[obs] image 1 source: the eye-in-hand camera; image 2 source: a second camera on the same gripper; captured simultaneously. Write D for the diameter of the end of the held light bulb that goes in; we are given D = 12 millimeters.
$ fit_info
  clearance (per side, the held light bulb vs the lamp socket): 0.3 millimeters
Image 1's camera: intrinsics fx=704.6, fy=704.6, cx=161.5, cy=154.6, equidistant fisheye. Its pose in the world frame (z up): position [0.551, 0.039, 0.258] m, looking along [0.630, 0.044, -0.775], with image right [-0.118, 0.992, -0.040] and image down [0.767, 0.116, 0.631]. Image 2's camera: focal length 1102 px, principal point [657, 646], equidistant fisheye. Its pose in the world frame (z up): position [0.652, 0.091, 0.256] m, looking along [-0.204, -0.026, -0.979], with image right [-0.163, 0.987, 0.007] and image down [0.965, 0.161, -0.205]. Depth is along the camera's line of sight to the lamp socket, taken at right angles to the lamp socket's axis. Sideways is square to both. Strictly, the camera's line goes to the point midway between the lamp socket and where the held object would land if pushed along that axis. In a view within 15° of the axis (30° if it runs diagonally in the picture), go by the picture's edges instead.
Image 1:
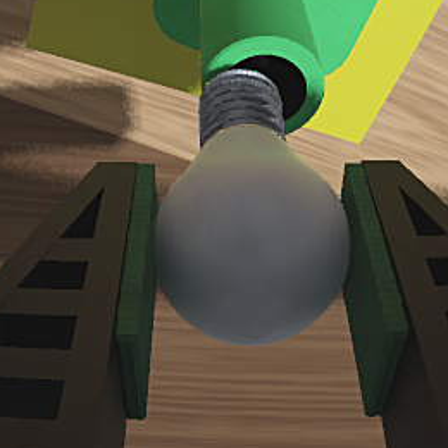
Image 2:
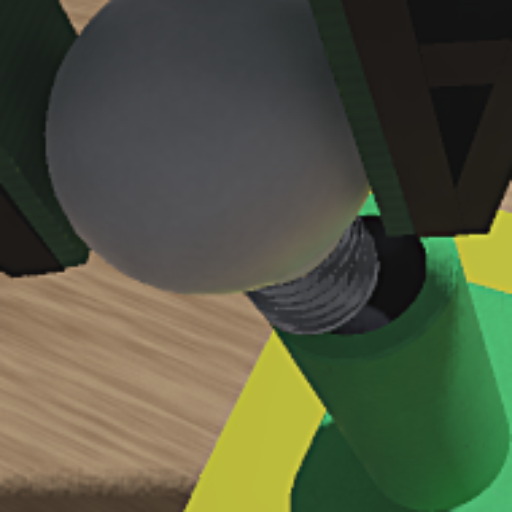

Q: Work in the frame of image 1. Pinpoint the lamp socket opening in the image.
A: [263, 91]

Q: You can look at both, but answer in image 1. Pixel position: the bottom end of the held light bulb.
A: [239, 98]

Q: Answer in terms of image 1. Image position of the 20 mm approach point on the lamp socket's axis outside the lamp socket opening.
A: [275, 183]

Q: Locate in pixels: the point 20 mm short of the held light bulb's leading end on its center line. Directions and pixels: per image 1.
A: [248, 205]

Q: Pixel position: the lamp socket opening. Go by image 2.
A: [358, 273]

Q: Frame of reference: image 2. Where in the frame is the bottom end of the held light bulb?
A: [317, 277]

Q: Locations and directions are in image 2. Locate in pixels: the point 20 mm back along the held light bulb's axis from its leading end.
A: [245, 169]

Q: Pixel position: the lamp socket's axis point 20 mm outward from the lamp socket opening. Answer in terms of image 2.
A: [297, 138]

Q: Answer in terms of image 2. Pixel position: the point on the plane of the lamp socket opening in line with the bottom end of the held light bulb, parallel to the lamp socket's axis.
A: [319, 281]

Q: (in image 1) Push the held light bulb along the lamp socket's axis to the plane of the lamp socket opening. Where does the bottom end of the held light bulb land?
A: [239, 95]

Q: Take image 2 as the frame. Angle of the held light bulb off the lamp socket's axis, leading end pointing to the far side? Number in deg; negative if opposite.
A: 6

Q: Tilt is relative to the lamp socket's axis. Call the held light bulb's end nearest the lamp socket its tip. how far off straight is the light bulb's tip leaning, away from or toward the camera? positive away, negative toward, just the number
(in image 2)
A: +6°

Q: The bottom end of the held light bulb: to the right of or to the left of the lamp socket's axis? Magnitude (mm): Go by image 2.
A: Left, 3.4 mm

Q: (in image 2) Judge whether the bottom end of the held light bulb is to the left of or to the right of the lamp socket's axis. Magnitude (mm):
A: Left, 3.4 mm
